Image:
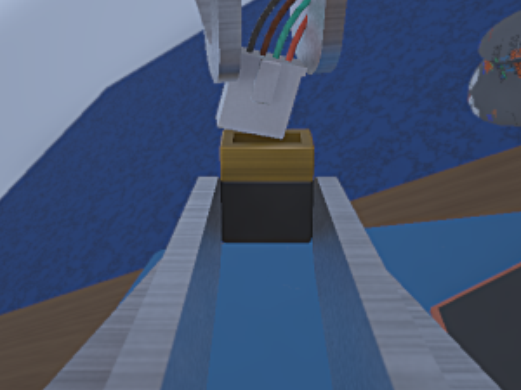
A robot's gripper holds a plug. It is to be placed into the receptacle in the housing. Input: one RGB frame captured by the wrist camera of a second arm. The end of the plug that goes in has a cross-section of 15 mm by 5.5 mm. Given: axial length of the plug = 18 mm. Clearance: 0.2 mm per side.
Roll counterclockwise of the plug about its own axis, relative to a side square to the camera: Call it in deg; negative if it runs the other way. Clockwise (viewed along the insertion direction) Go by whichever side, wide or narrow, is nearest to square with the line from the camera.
13
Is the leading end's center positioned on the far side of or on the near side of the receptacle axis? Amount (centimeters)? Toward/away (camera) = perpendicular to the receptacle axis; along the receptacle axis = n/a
0.00 cm
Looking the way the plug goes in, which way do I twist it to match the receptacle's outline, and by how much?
Clockwise, 8°
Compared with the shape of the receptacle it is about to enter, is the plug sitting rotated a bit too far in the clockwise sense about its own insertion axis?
No
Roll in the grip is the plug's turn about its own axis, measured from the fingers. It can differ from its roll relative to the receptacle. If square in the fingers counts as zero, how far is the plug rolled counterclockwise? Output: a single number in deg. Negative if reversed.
-5
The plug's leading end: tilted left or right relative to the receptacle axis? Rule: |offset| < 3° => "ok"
Left
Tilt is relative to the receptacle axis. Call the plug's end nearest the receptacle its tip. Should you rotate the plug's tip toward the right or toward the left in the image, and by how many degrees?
Toward the right, 15°
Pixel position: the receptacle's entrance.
(267, 137)
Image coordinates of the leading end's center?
(248, 129)
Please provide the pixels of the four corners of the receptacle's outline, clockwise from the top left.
(233, 132), (299, 132), (301, 142), (232, 142)
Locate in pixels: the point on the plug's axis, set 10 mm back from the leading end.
(260, 88)
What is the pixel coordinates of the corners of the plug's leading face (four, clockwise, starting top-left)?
(215, 118), (278, 130), (282, 140), (217, 127)
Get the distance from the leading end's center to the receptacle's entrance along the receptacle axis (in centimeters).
0.20
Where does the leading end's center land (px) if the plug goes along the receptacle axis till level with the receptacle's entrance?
(249, 137)
